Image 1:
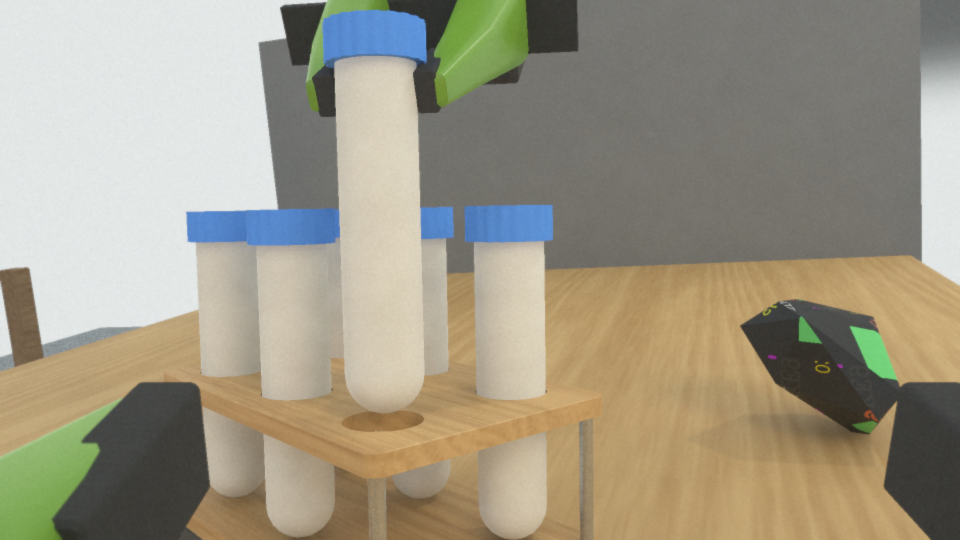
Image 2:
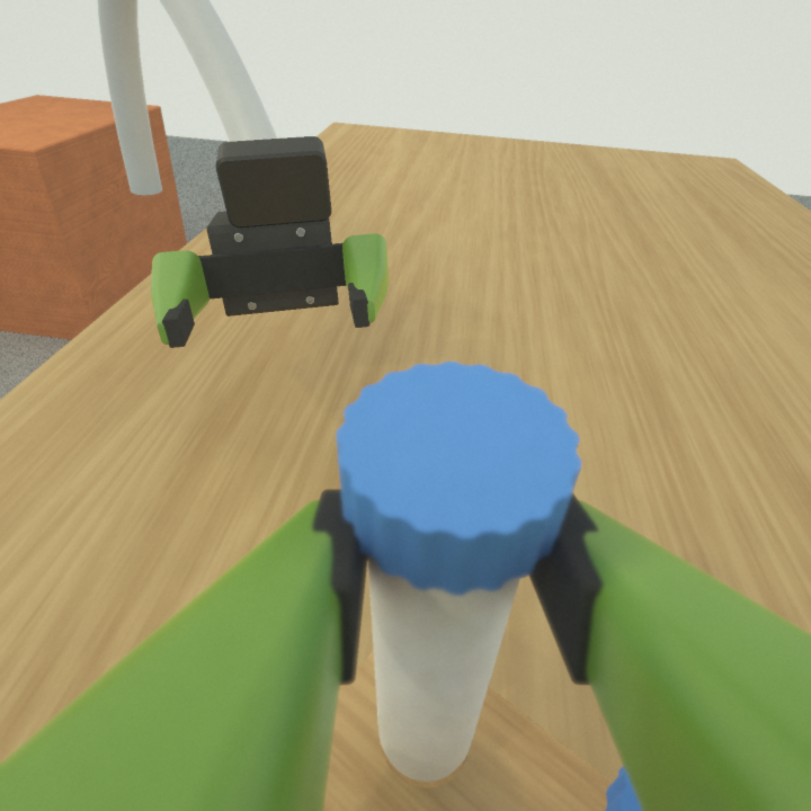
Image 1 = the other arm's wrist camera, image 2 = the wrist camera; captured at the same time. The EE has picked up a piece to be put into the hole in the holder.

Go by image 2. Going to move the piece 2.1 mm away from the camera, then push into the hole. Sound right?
Yes. It's already straight, so go ahead.
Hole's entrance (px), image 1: (383, 420)
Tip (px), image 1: (386, 411)
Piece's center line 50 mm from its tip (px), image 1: (381, 254)
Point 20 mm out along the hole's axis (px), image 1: (381, 357)
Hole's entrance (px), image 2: (424, 734)
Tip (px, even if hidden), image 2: (423, 739)
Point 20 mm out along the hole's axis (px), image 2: (427, 708)
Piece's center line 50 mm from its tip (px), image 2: (432, 665)
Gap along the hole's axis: 2.4 mm
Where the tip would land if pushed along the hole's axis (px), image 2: (423, 742)
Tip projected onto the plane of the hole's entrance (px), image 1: (386, 418)
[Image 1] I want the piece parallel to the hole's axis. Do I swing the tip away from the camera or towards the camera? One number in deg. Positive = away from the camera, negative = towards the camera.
0
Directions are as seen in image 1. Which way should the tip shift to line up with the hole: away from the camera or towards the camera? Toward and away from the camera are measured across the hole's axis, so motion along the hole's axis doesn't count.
Towards
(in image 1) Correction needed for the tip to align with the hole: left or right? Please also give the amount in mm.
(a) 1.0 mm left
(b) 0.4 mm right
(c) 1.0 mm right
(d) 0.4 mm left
a
